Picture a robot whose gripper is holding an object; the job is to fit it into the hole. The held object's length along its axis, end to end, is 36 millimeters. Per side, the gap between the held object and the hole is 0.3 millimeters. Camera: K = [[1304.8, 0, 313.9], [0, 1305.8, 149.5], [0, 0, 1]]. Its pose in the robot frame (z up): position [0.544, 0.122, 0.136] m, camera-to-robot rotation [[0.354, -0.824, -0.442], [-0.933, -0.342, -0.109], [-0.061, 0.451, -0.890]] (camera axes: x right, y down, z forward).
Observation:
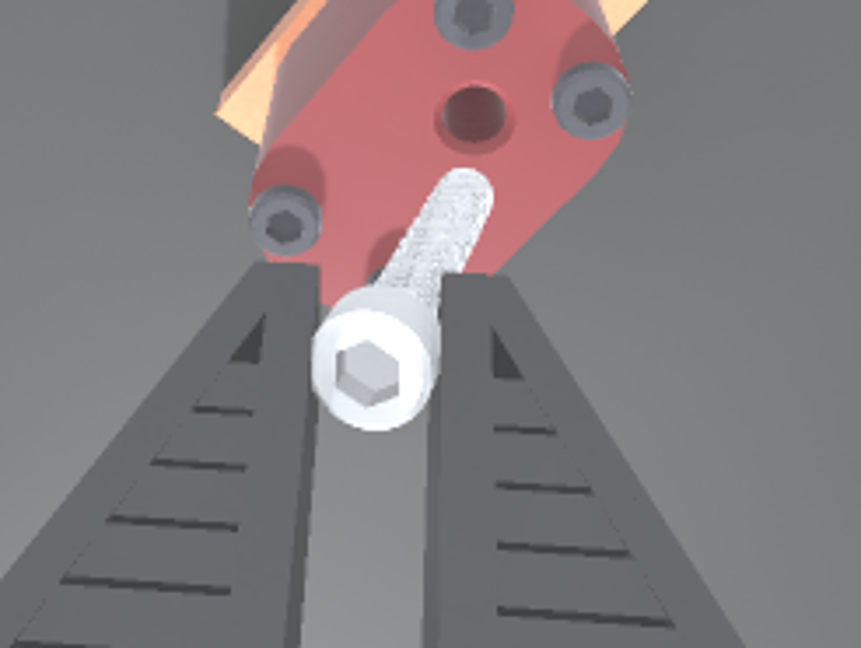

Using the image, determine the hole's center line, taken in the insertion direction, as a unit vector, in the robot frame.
[0.00, 0.00, -1.00]
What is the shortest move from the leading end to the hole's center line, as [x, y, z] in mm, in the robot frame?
[3.6, 0.3, 0.0]
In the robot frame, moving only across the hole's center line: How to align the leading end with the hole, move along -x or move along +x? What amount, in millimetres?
+x, 3.6 mm
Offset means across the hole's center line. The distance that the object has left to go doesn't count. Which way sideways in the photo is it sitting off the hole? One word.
left
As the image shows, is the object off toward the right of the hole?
No
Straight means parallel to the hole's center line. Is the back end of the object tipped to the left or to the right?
left
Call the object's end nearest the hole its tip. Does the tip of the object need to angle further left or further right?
Further left
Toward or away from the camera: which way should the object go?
Toward the camera
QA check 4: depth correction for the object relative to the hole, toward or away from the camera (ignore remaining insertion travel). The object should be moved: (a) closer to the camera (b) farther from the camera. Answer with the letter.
a
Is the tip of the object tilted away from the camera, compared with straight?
Yes
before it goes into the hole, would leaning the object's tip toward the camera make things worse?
no
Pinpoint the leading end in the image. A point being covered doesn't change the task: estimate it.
[465, 194]
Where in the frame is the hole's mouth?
[475, 118]
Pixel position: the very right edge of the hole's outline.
[506, 115]
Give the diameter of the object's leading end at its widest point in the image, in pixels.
57 px
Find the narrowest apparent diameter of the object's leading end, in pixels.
53 px
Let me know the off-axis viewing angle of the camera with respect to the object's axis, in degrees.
20°
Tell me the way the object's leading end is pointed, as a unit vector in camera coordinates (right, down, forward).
[0.27, -0.26, 0.93]
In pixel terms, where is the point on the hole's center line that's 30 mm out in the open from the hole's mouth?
[496, 306]
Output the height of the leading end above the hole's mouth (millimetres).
7.7 mm
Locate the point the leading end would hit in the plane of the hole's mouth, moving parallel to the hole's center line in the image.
[461, 153]
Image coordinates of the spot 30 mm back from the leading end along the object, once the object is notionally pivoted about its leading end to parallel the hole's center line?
[484, 418]
